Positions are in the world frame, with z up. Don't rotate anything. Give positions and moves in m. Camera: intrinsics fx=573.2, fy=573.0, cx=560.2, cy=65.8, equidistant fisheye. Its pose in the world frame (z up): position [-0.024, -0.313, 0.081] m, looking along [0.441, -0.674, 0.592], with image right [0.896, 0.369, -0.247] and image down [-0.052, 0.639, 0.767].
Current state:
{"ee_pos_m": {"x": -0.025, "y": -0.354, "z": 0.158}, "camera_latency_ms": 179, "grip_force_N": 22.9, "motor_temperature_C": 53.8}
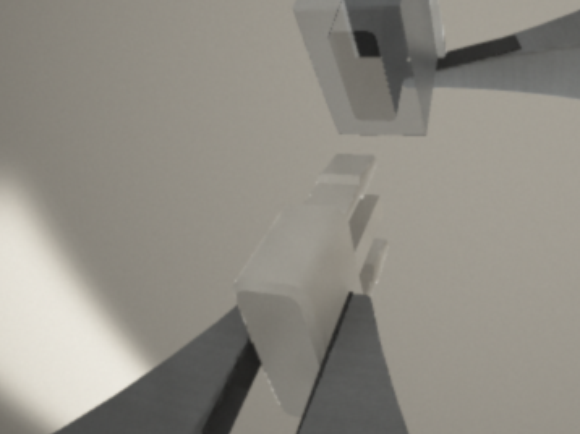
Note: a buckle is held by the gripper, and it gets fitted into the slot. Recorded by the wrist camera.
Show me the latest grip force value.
22.9 N
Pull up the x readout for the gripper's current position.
-0.025
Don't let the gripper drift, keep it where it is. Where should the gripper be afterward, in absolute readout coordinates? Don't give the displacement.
{"x": -0.025, "y": -0.354, "z": 0.158}
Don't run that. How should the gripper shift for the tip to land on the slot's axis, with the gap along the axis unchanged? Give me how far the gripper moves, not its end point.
{"x": -0.003, "y": 0.001, "z": -0.017}
